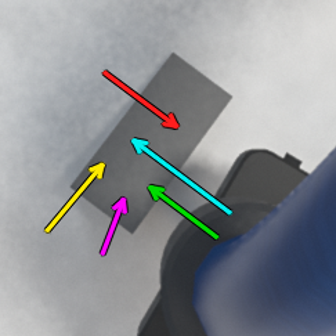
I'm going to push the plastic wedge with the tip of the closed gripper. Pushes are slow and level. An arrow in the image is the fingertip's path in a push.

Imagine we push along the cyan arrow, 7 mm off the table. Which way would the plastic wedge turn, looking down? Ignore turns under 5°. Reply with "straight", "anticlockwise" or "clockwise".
anticlockwise
